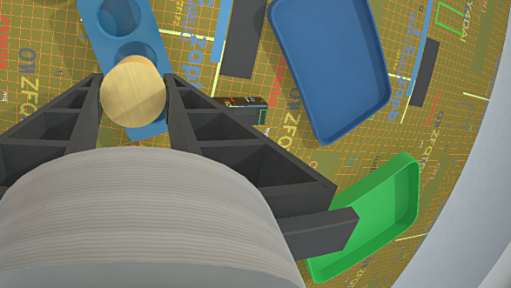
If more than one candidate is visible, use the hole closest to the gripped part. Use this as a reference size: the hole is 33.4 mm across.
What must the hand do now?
Swing the gripped part's rear end 10° toward the bottom of the picture, pivoting on its leading end. Then push it straight in.

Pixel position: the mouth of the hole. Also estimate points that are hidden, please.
(135, 63)

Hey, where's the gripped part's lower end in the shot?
(135, 76)

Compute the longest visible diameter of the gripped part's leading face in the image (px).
44

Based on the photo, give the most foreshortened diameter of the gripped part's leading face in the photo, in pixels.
43

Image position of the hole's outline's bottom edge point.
(135, 82)

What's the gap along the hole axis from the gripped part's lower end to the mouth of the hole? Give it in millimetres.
Unclear from nearly end-on: probably 32 to 60 mm. A look from the side would settle it.
